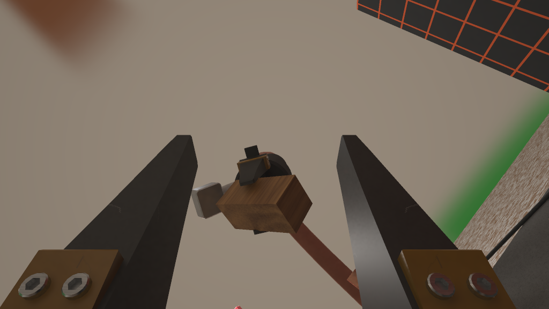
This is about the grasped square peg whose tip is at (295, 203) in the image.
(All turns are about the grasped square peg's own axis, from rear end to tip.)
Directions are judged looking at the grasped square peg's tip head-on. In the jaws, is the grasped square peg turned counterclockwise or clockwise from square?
Counterclockwise
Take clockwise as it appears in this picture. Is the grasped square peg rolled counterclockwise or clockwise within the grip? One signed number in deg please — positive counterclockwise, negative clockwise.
+23
